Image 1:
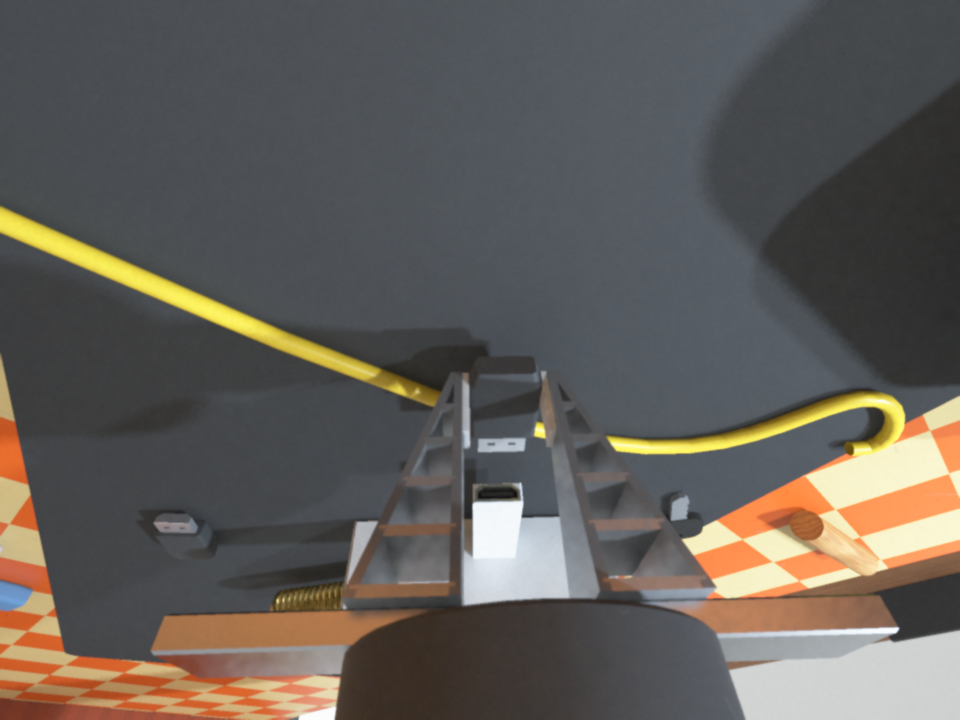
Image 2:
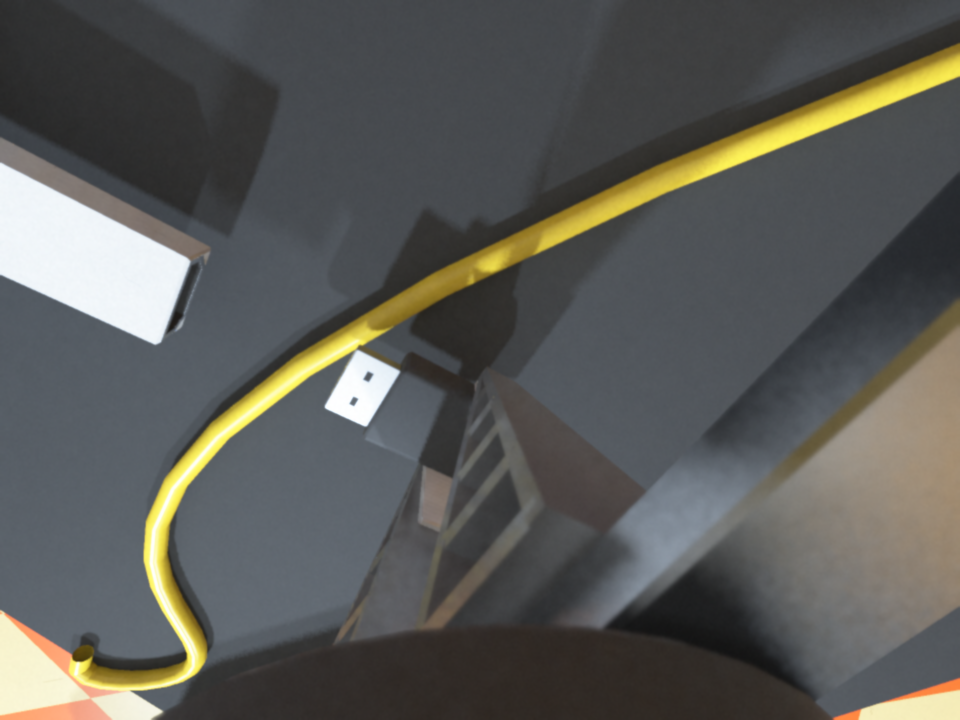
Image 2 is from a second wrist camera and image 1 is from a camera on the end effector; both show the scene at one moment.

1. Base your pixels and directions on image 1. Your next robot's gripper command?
It's lined up and straight, so guide it straight in.
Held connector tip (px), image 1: (500, 445)
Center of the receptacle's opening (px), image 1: (497, 492)
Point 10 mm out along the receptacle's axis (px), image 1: (498, 478)
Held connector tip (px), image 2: (342, 373)
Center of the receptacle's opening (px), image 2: (185, 296)
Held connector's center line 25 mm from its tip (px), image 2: (455, 428)
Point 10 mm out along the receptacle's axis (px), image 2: (242, 324)
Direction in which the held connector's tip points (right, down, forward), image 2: [-0.85, -0.46, -0.28]
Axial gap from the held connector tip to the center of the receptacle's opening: 0.029 m
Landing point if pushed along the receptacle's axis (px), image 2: (185, 296)
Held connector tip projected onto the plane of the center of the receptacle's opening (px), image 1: (497, 493)
